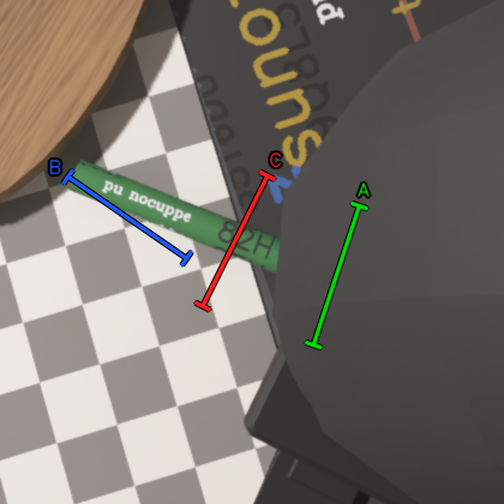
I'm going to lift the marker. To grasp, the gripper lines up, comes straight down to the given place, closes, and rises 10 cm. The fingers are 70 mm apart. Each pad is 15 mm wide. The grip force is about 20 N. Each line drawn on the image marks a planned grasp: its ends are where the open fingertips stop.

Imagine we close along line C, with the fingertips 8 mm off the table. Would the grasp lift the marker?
Yes
